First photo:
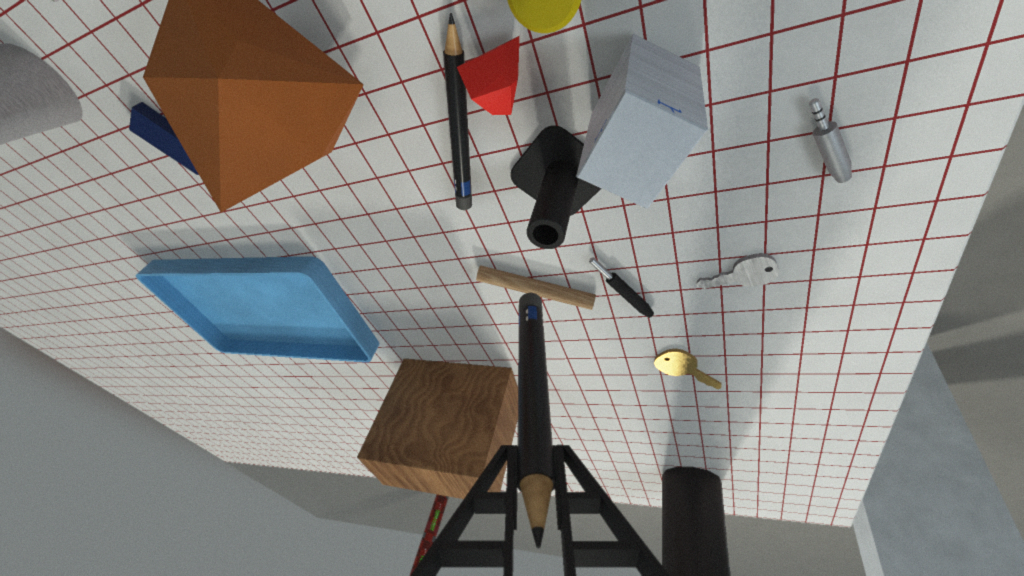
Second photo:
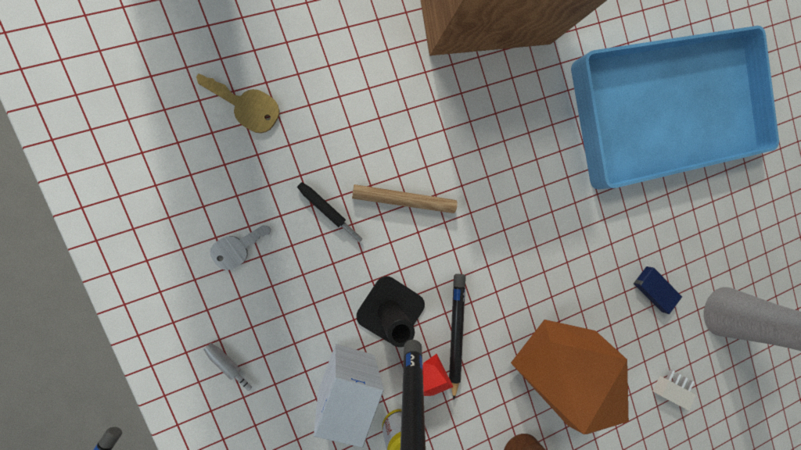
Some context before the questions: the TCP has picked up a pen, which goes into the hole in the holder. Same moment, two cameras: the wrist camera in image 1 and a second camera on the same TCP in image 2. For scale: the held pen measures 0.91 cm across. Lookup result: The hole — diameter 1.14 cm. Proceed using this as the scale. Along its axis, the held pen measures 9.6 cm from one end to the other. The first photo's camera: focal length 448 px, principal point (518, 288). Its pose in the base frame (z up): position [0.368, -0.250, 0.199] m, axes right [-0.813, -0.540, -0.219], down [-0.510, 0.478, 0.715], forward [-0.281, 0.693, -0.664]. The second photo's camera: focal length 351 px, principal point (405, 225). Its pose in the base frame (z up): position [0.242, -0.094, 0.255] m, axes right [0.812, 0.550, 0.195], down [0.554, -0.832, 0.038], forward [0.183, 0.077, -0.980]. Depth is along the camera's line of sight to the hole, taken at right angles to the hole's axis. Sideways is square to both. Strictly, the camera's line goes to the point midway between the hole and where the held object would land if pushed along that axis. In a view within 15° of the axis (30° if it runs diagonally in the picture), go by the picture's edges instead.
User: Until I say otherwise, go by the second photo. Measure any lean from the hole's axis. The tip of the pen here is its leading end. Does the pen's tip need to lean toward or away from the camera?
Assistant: It needs to lean away from the camera.
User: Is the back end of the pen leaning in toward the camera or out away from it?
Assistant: away
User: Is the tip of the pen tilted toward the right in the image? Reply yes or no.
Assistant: yes
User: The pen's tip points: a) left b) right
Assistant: b
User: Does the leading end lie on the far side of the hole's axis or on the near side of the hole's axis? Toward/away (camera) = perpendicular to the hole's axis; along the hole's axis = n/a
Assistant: Near side
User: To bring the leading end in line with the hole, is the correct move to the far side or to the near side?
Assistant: Far side
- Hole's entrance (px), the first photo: (545, 234)
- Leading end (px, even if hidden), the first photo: (530, 301)
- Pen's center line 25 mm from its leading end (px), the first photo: (531, 339)
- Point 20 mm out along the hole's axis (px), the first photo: (536, 266)
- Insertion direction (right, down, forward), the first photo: [0.22, -0.71, 0.66]
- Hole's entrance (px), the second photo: (401, 333)
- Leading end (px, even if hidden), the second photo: (412, 345)
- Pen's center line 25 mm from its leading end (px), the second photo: (412, 382)
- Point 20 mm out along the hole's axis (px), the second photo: (407, 345)
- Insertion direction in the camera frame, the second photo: [-0.20, -0.04, 0.98]
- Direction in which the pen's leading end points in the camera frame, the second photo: [0.02, -0.32, 0.95]
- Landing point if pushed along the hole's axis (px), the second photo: (400, 324)
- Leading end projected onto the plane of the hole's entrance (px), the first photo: (545, 244)
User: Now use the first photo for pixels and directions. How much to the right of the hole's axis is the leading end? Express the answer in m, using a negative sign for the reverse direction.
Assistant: 0.001
